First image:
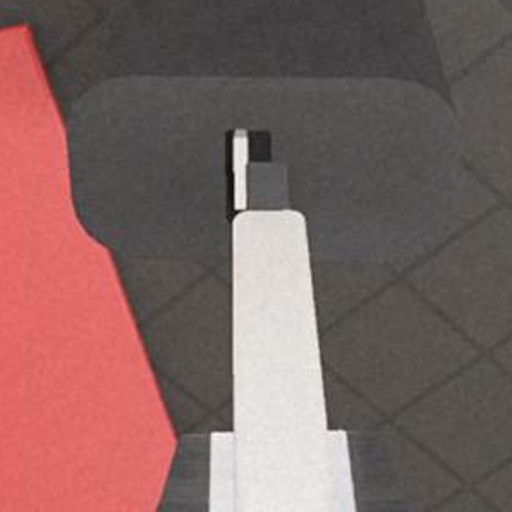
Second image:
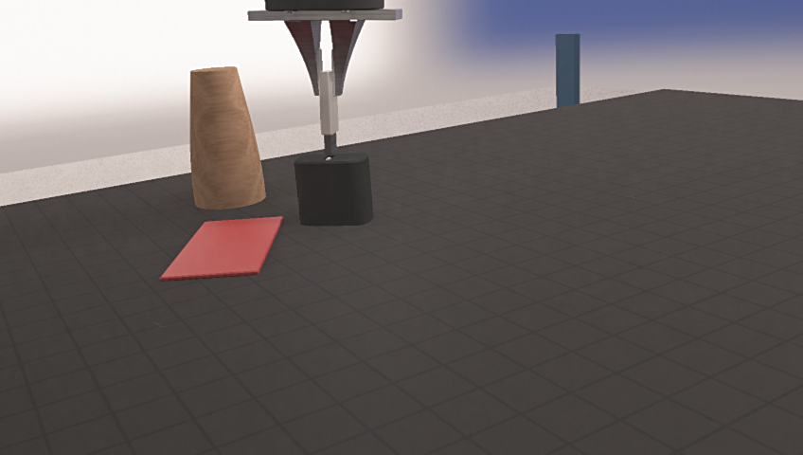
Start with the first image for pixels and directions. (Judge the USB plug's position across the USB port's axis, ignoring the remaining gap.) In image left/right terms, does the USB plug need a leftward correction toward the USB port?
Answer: Yes
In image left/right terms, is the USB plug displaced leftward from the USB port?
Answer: No
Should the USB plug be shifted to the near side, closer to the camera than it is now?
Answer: Yes
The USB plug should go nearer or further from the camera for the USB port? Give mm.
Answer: Nearer, 1 mm.
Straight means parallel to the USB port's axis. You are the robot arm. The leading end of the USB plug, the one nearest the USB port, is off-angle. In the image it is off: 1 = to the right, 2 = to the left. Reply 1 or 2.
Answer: 2
